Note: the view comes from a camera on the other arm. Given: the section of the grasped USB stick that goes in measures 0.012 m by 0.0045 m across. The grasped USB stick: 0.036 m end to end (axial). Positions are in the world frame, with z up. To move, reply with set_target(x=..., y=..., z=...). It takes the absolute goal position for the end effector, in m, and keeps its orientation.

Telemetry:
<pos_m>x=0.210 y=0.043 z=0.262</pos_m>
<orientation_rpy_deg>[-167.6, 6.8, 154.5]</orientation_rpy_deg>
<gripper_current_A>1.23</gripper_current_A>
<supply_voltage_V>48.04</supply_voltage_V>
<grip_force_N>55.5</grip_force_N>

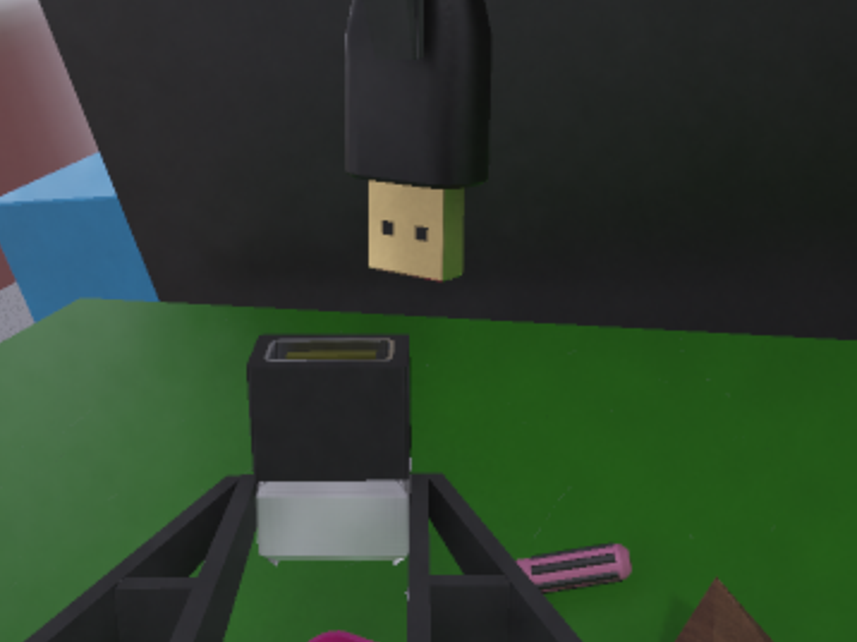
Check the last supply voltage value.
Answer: 48.04 V
